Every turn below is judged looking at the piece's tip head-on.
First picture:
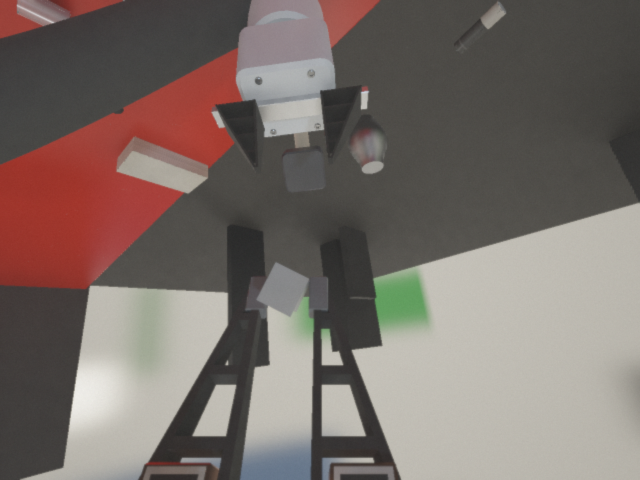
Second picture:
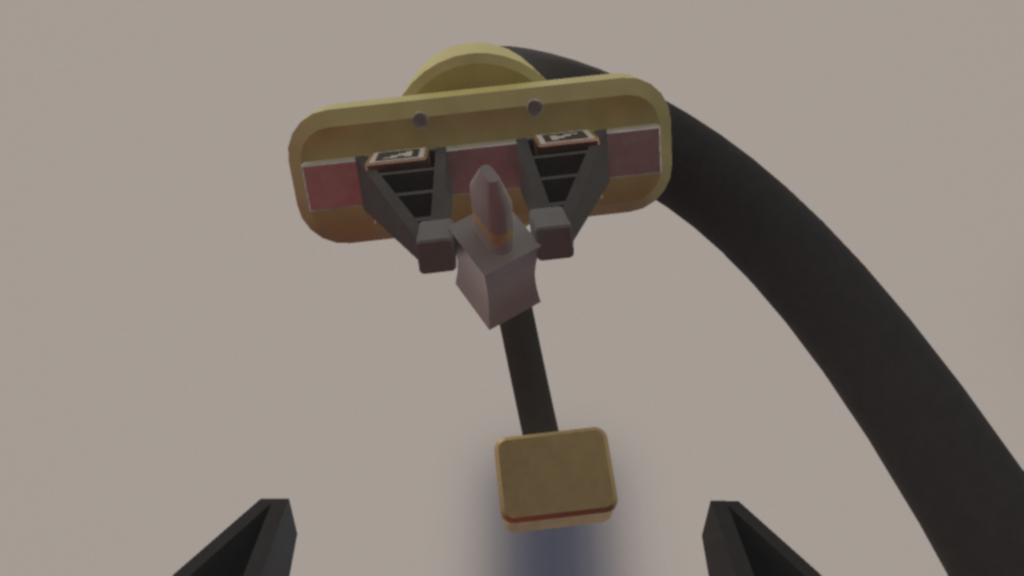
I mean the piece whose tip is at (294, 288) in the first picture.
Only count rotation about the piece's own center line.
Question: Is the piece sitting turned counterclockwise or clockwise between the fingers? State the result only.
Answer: Counterclockwise
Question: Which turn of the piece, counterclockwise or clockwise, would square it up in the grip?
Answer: Clockwise
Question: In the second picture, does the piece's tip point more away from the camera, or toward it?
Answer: Toward
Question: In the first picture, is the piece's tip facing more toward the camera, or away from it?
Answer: Away
